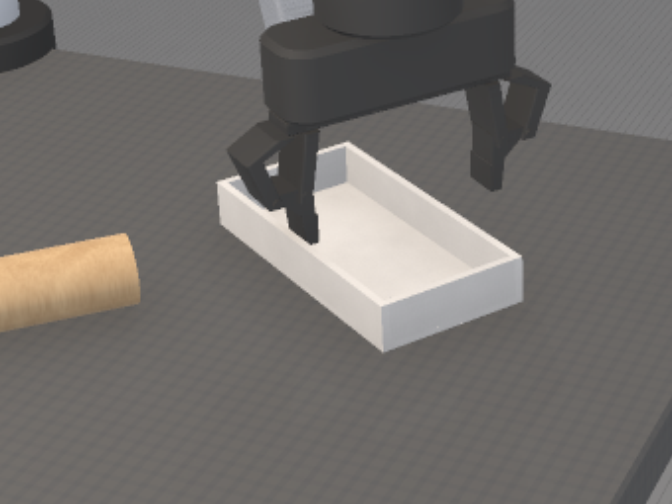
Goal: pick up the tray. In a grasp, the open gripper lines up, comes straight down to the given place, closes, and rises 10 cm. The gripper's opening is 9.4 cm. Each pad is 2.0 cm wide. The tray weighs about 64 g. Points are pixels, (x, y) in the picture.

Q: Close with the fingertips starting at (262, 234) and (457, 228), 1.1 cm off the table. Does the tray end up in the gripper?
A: No.
